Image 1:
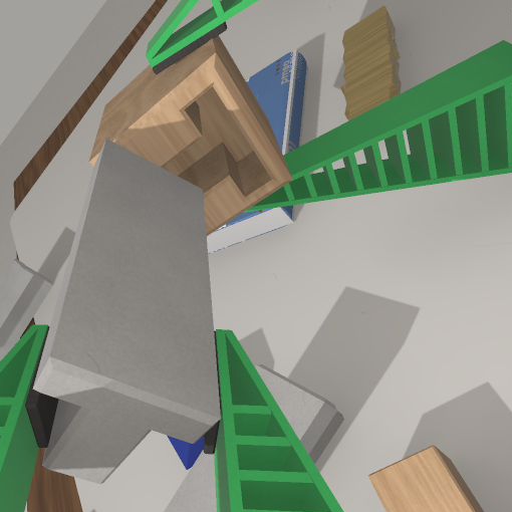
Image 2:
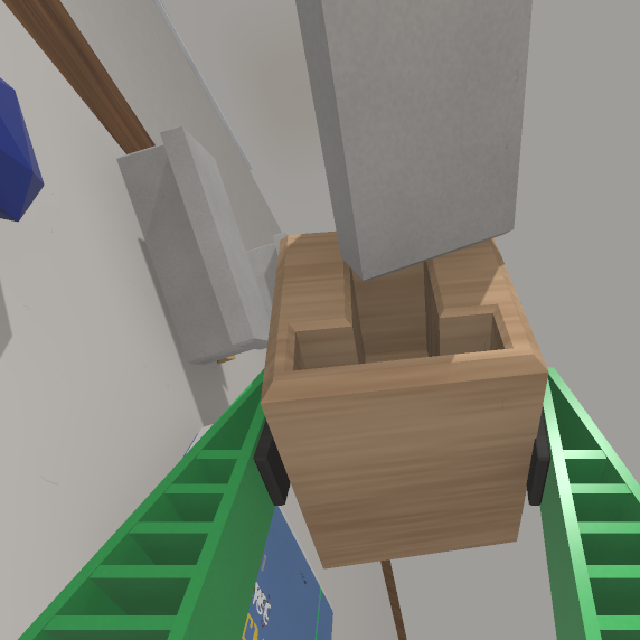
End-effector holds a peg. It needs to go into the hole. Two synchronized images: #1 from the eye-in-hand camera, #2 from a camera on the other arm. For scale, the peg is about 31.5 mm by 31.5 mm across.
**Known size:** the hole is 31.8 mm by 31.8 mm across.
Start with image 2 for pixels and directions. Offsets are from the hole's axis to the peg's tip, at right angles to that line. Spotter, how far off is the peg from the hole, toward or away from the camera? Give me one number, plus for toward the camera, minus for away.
-22.2 mm
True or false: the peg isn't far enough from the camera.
False
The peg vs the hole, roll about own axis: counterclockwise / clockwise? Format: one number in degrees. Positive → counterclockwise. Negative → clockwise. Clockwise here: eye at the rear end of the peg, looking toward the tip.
24
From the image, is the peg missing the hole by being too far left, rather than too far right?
No
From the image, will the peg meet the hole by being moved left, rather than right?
Yes
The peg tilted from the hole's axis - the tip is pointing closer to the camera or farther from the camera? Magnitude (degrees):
closer, 1°
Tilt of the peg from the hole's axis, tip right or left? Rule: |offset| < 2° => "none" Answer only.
none
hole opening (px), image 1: (197, 171)
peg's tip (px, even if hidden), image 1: (132, 207)
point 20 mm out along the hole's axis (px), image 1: (200, 204)
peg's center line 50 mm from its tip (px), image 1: (119, 311)
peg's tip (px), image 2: (400, 224)
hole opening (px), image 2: (392, 292)
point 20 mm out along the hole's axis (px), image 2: (381, 174)
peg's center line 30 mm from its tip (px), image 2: (385, 43)
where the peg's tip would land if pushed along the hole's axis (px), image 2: (401, 226)
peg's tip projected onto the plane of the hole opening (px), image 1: (132, 206)
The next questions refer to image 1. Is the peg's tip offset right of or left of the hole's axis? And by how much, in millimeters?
left, 19.4 mm
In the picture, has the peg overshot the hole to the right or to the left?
It has overshot to the left.
